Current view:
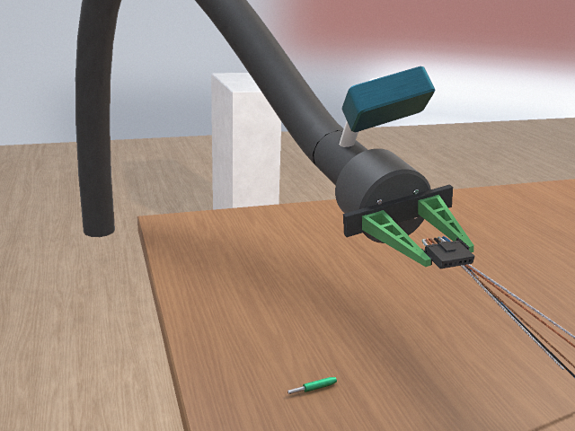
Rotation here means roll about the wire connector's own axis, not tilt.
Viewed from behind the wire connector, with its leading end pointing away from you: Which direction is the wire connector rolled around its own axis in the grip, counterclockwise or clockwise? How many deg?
counterclockwise, 10°

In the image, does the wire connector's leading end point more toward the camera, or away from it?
toward

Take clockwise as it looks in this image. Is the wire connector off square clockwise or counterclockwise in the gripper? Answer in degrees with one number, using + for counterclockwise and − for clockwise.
-10
